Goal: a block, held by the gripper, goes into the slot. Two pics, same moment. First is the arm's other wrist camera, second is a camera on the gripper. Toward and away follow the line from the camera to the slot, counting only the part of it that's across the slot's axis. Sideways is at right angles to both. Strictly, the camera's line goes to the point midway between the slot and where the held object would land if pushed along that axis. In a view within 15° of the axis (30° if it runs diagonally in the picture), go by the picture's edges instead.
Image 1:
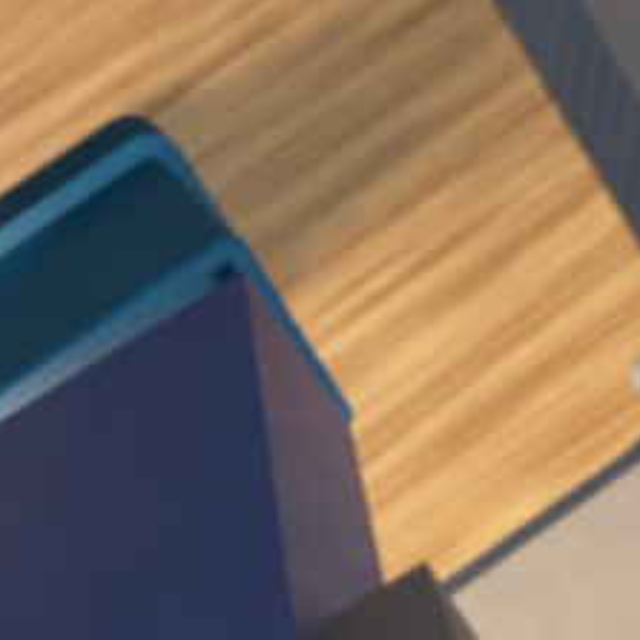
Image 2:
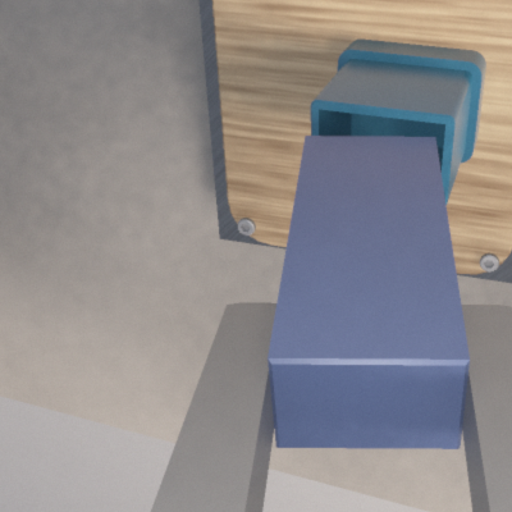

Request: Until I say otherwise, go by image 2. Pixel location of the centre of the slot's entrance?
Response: (379, 156)
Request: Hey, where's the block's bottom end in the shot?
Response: (370, 172)
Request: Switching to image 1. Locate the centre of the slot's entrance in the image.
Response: (151, 429)
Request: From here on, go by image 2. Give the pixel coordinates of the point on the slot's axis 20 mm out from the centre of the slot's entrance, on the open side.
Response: (354, 200)
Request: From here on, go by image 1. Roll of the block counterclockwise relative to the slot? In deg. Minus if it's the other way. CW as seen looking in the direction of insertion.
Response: 1
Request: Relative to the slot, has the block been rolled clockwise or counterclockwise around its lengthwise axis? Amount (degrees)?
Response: 1° counterclockwise
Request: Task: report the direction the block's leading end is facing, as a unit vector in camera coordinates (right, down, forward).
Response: [-0.01, -0.24, 0.97]
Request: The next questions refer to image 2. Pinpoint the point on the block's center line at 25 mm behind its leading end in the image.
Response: (369, 242)
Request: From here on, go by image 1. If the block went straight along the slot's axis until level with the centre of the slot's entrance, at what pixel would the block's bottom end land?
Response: (149, 409)
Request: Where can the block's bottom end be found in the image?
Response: (164, 429)
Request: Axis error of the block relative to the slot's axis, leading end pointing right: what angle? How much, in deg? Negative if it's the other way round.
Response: 12
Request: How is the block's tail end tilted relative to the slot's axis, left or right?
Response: left
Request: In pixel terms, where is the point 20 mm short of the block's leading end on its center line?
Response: (170, 546)
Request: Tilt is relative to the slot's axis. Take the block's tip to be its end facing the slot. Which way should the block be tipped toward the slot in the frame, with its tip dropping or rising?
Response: dropping
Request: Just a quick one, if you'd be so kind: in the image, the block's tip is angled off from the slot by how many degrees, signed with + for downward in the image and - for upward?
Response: -5°
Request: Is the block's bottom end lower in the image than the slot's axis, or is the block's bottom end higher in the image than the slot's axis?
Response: higher
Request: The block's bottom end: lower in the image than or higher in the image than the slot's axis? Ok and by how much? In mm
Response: 2 mm higher
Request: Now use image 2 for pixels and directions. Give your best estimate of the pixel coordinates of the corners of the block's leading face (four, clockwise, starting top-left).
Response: (308, 137), (432, 138), (428, 206), (311, 205)
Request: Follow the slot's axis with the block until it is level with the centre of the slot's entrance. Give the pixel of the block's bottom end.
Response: (375, 162)
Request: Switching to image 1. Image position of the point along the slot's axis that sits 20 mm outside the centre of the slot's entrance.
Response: (216, 517)
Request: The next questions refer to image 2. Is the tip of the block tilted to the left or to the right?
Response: The tip is tilted to the left.
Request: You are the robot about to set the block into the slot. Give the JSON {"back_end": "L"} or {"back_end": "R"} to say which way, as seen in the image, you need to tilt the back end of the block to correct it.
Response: {"back_end": "L"}
